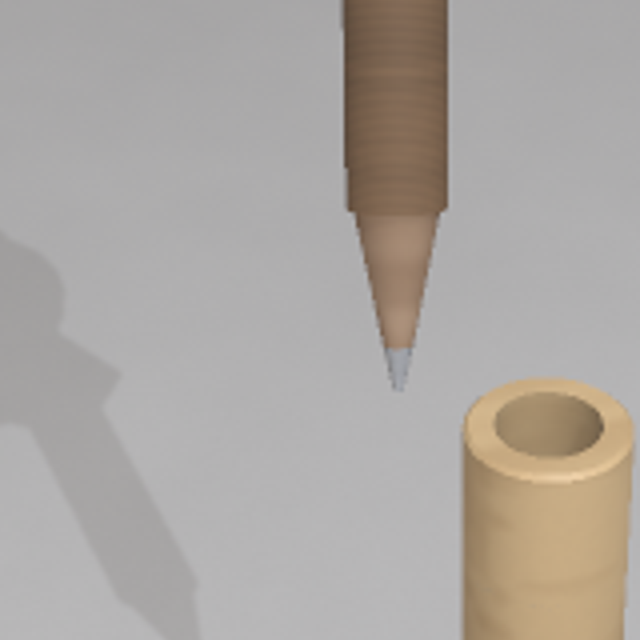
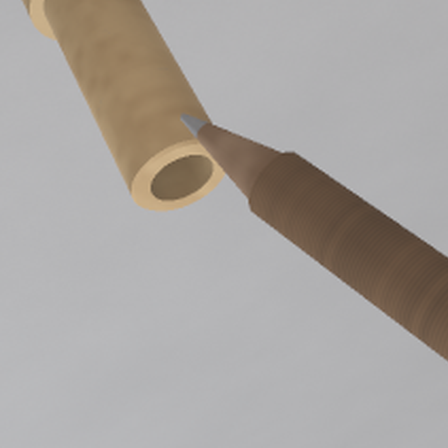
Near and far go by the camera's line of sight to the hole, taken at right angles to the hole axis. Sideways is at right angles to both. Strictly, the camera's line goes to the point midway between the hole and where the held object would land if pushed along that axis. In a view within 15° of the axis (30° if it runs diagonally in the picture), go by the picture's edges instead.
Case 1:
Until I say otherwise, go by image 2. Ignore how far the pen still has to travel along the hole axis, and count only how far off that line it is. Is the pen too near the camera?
Yes
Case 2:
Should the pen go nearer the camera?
No
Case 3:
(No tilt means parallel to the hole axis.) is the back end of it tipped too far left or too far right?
right
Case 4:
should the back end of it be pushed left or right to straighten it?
left
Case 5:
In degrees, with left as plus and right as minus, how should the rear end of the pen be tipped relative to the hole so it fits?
+20.6°
